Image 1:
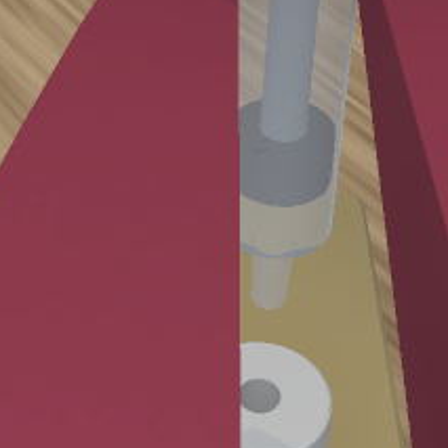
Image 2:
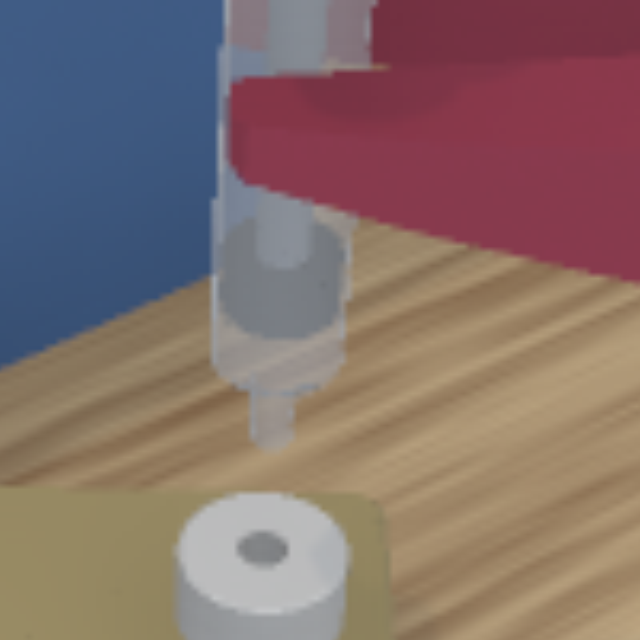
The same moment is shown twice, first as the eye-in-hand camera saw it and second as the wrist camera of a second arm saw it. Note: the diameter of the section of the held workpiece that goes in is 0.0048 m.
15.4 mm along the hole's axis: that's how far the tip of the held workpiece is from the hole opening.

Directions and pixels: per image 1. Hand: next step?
It's lined up and straight, so slide it straight in.
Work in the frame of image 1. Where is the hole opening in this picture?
(259, 395)
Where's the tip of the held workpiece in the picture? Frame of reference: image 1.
(268, 297)
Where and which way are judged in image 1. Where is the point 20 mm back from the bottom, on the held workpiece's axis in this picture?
(280, 156)
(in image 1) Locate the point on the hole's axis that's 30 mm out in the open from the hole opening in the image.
(277, 196)
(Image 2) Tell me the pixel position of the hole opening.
(263, 548)
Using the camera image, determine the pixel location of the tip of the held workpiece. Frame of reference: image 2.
(270, 439)
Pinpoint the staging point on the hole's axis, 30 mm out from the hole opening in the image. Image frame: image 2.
(277, 327)
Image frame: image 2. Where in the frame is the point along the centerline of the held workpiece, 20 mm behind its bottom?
(280, 283)
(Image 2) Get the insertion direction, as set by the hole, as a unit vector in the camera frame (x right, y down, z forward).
[0.02, 0.70, 0.72]
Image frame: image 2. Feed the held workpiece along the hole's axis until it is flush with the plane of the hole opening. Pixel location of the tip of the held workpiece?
(263, 548)
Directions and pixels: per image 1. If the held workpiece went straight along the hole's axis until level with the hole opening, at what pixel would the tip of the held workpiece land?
(259, 395)
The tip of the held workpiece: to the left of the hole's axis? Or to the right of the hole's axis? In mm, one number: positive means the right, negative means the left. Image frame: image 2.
0
